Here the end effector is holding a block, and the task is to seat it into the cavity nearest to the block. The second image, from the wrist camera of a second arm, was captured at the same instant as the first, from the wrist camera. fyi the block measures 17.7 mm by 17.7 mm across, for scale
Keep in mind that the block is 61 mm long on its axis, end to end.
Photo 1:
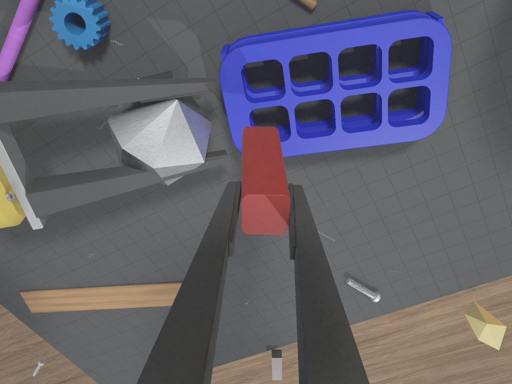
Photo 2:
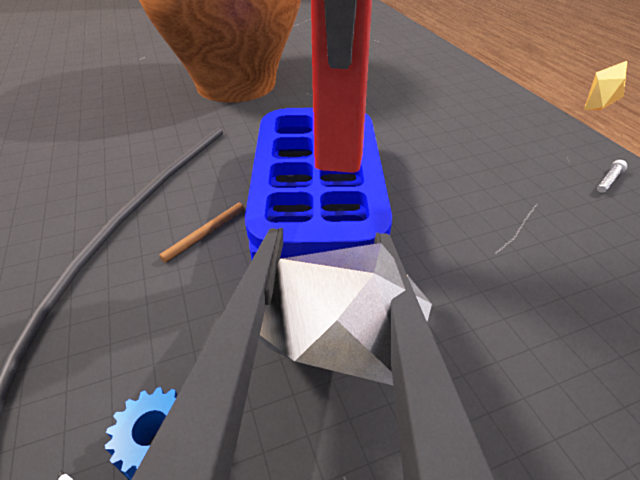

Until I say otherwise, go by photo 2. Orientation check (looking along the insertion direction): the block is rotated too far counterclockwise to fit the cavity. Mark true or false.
False

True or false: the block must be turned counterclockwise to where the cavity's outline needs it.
True

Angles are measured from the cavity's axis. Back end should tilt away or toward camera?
toward

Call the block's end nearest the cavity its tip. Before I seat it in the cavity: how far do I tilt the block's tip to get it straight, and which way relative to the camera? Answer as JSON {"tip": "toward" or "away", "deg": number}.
{"tip": "away", "deg": 4}

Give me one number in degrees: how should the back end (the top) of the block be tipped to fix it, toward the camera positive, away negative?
+4°

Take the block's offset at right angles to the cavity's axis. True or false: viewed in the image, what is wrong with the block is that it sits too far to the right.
False

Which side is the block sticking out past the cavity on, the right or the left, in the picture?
left

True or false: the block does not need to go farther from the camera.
False

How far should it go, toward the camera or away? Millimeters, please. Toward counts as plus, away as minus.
-4 mm
